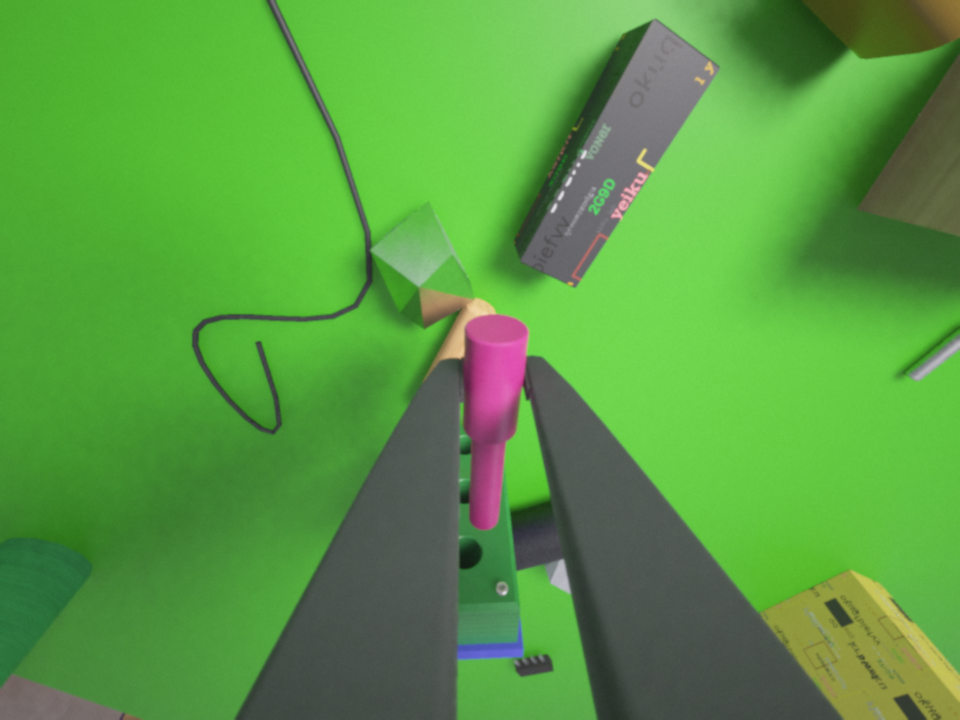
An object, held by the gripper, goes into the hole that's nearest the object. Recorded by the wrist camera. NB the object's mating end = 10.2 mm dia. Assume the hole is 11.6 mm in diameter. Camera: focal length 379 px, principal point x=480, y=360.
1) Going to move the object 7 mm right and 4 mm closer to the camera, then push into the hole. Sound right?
Not yet. That move goes the wrong way. Swing the object's tail end 3° left, pivoting on its tip. Shift the object 7 mm left and 4 mm closer to the camera. Then slide it straight in.
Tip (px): x=483, y=516
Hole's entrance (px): x=465, y=551
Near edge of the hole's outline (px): x=465, y=568
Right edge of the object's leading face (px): x=498, y=516
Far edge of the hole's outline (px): x=465, y=536
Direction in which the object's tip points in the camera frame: [-0.04, 0.83, 0.55]
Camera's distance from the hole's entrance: 15.1 cm
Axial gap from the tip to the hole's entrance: 15 mm
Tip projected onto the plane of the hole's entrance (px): x=483, y=540
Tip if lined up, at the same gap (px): x=463, y=527
